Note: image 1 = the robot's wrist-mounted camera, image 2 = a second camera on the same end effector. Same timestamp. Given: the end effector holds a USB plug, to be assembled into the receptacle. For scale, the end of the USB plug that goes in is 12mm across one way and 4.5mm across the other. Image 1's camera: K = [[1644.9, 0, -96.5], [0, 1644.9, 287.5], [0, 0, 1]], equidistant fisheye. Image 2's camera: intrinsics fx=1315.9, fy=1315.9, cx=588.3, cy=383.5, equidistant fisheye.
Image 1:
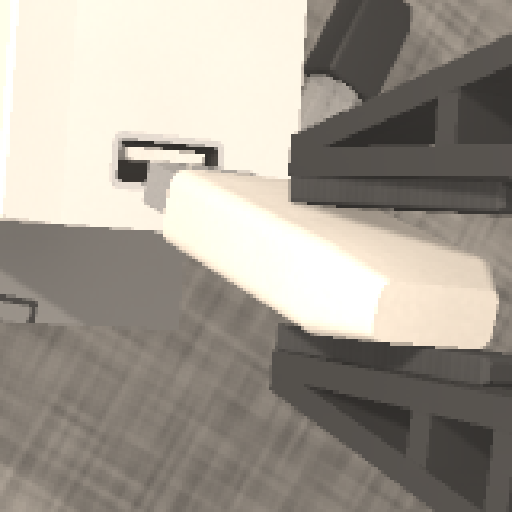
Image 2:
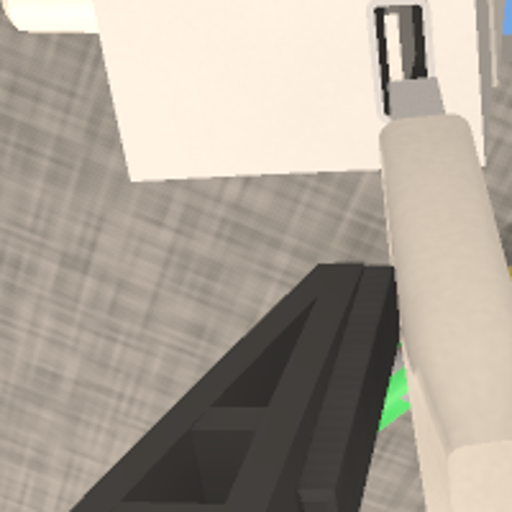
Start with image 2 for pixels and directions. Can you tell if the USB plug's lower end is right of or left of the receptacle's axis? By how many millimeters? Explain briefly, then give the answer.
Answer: Tip at [416, 135], receptacle at [402, 61]
Gap along the axis ≈ 12.0 mm
Pushed straight in, it lands at [427, 78]
Its miss has a component of 28.1 px right
Scale that way ≈ 9.99 px/mm
Offset = 28.1 / 9.99 = 2.8 mm
=> right, 2.8 mm
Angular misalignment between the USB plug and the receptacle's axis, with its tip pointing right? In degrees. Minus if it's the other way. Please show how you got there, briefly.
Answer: Tip at [416, 135]
30 mm back along its center line: [454, 333]
If it were straight, that would be at [380, 329]
The difference has a component of 73.4 px right
At about 13.53 px/mm, that's 73.4 / 13.53 = 5.4 mm
Its rear end leans asin(5.4 / 30) = 10° that way, so its tip points left
=> -10
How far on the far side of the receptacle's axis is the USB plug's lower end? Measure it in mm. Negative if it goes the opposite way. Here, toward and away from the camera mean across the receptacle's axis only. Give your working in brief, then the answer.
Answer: Image 2: tip at [416, 135], receptacle at [402, 61]
Image 1: tip at [197, 187], receptacle at [168, 164]
Let g be the gap along the axis, d the offset away from image 2's camera, and s the offset to the right in image 2
s ≈ 2.8 mm
In image 2 it looks 6.4 mm out along the axis: 0.43 g + 0.9 d - 0.02 s = 6.4
In image 1 it looks 3.2 mm out along the axis: 0.43 g - 0.86 d - 0.28 s = 3.2
Solving: g = 12.1 mm, d = 1.4 mm
=> 1.4
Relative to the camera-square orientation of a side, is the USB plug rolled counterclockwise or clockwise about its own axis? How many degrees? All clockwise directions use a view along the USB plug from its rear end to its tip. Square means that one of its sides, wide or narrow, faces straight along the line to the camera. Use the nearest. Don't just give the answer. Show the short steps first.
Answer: Across its tip, its midline runs from [392, 138] to [440, 132]
Square to the camera, that would run from [392, 140] to [440, 130]
So it's rolled about 6° clockwise
=> clockwise, 6°
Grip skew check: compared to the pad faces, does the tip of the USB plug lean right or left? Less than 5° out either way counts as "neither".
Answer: left
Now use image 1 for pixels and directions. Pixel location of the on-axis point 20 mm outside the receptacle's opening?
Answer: [252, 167]
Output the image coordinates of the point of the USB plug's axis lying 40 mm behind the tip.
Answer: [386, 288]
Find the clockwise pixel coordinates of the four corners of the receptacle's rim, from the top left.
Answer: [119, 138], [218, 147], [215, 189], [116, 181]
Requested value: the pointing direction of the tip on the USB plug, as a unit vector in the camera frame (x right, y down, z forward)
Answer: [-0.23, -0.26, 0.94]
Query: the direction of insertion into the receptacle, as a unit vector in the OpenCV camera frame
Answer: [-0.28, -0.09, 0.96]
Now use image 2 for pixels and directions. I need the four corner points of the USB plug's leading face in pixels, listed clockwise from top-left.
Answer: [387, 80], [437, 75], [444, 187], [397, 192]
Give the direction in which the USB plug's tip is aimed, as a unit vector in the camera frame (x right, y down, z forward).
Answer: [-0.20, -0.64, 0.74]
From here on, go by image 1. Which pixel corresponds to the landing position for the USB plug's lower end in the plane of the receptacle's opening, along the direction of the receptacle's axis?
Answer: [149, 183]
